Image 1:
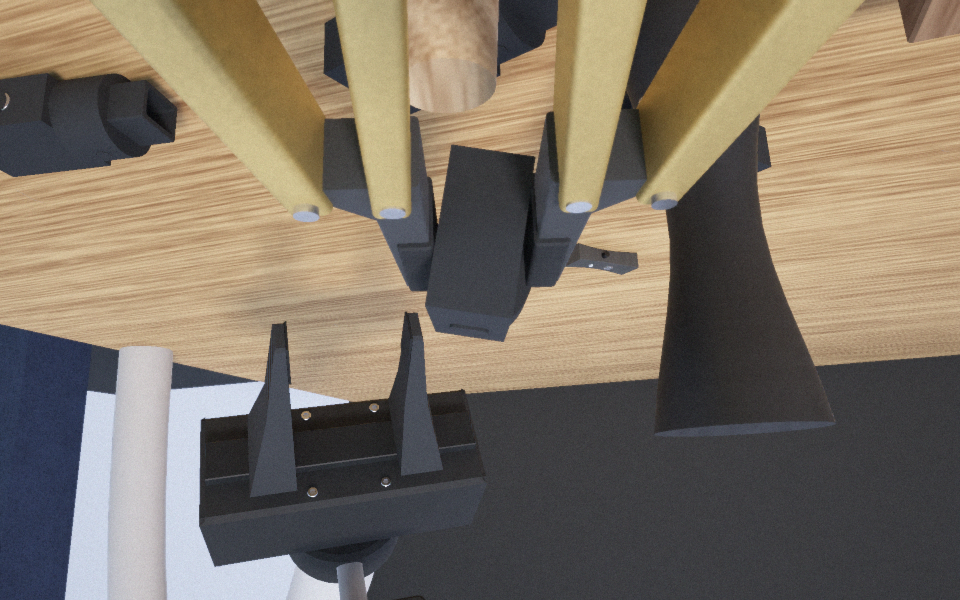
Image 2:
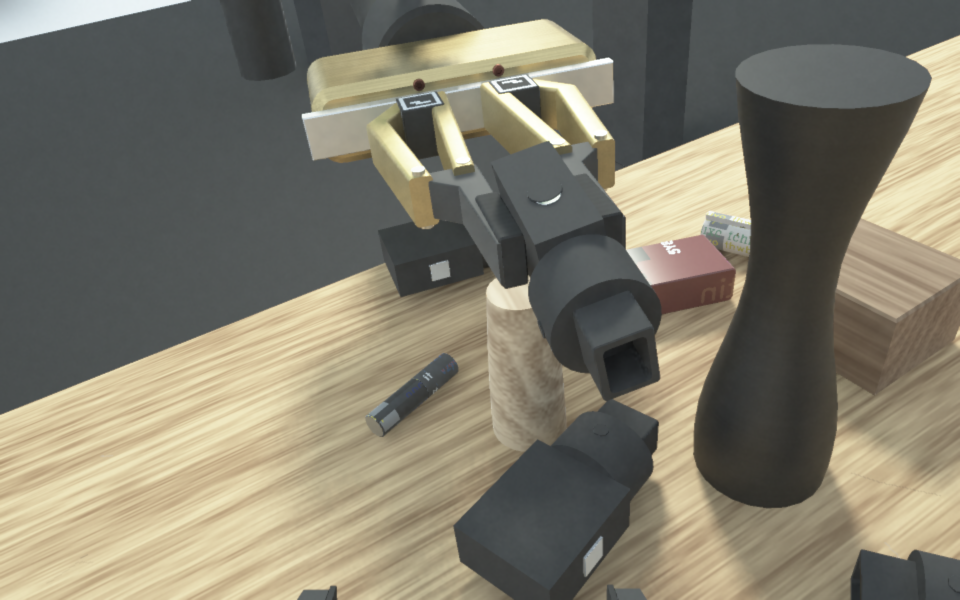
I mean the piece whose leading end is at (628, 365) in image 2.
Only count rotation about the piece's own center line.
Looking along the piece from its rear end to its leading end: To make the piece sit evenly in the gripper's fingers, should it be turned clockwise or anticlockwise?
Anticlockwise
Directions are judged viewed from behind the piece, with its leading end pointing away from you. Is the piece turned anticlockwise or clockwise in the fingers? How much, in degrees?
Clockwise, 11°
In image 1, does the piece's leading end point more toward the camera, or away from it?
Away
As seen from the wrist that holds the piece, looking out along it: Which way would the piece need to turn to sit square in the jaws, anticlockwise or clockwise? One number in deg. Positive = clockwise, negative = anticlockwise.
-11
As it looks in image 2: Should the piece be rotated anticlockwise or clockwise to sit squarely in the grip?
Clockwise
